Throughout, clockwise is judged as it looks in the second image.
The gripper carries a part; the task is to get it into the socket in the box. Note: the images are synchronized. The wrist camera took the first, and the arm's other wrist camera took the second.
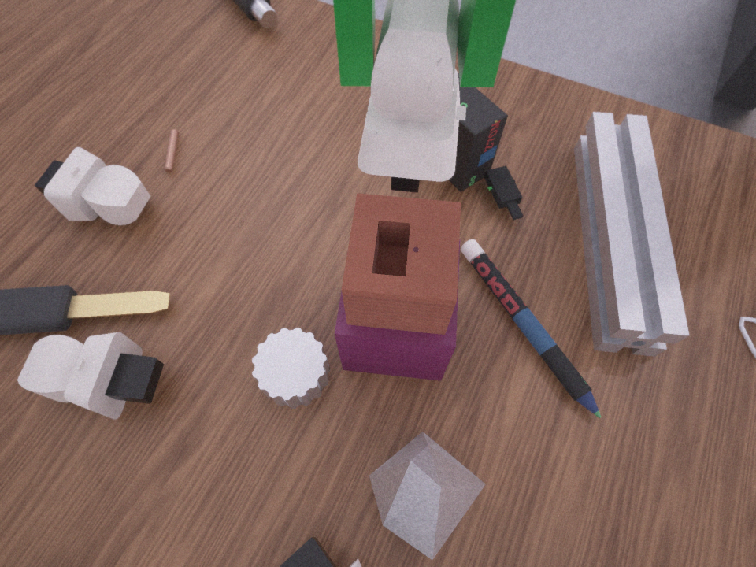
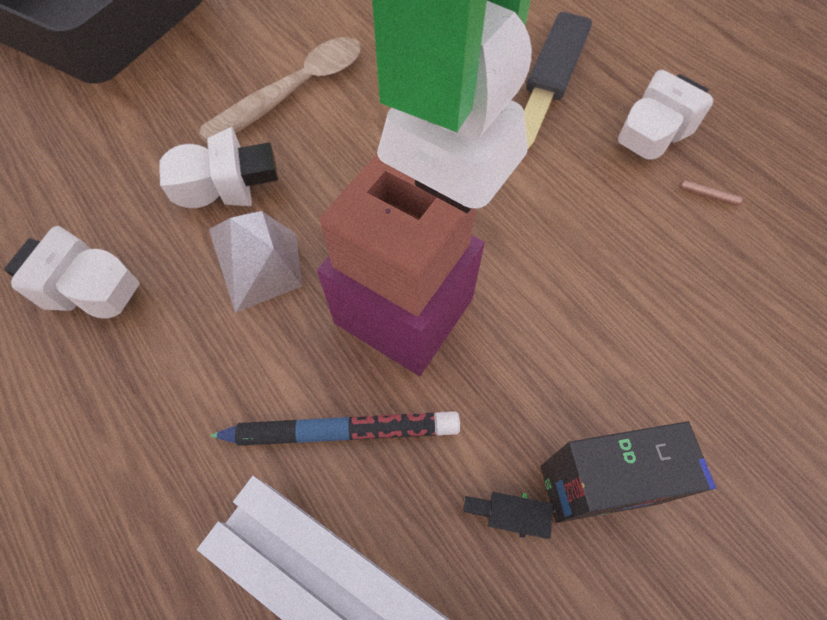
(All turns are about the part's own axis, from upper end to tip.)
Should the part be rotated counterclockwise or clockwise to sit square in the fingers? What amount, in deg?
counterclockwise, 7 deg
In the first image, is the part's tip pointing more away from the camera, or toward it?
away
